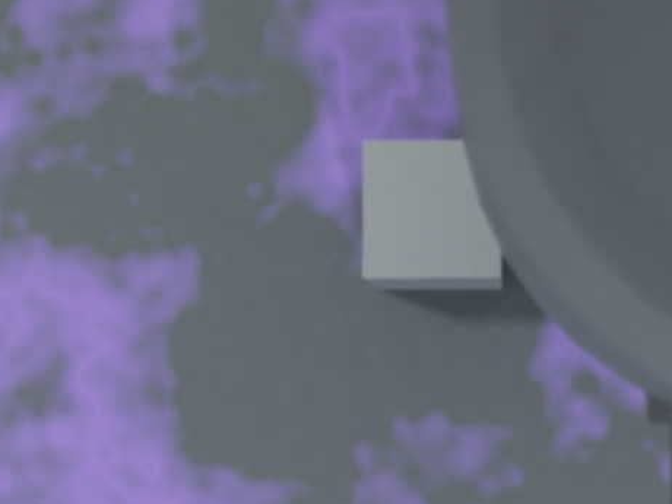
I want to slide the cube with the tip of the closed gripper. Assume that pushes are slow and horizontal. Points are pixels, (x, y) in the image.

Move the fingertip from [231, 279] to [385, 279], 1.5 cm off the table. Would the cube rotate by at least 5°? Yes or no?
Yes
